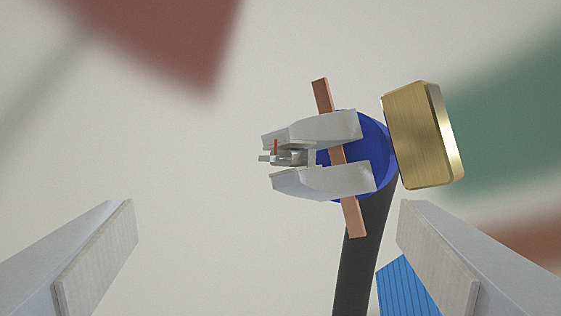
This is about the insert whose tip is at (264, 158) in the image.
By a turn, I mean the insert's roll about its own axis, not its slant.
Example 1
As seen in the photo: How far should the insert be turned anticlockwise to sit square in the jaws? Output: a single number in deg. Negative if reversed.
+16.0
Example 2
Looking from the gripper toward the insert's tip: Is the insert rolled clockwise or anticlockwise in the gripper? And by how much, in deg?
anticlockwise, 16.0°
